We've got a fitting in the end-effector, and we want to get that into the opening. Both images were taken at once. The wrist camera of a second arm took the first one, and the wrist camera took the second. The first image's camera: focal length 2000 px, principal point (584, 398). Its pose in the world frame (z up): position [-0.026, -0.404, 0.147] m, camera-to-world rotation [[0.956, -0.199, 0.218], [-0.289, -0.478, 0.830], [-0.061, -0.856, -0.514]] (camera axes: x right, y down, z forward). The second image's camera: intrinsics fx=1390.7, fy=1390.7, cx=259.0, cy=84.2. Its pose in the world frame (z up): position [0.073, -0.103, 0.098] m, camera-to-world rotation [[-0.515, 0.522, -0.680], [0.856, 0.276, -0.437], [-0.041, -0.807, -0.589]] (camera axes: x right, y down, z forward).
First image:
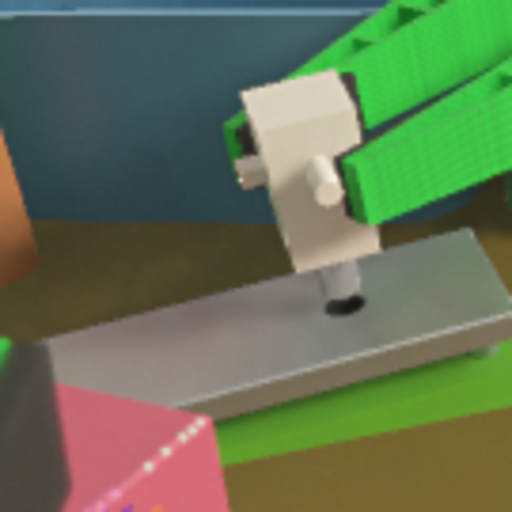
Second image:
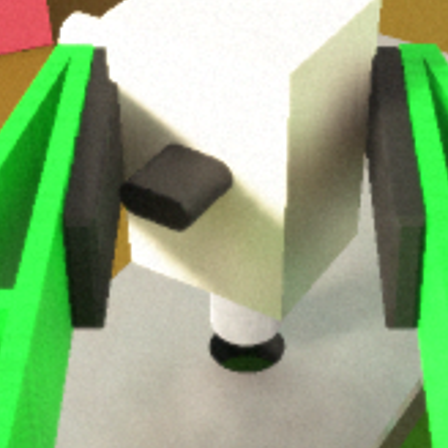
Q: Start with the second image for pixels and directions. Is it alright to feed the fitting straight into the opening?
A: Yes. It's lined up and straight, so push it straight in.
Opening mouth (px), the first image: (344, 305)
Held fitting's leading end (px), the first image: (341, 289)
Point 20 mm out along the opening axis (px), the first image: (315, 181)
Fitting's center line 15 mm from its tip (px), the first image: (319, 196)
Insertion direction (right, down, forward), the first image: [0.14, 0.84, 0.53]
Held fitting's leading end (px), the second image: (246, 321)
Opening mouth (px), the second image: (247, 346)
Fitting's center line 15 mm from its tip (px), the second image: (245, 173)
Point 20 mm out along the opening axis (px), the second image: (246, 148)
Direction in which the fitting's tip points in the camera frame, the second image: [0.00, 0.85, 0.53]
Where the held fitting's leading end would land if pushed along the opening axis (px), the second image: (246, 346)
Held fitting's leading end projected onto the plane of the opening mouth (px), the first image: (345, 305)
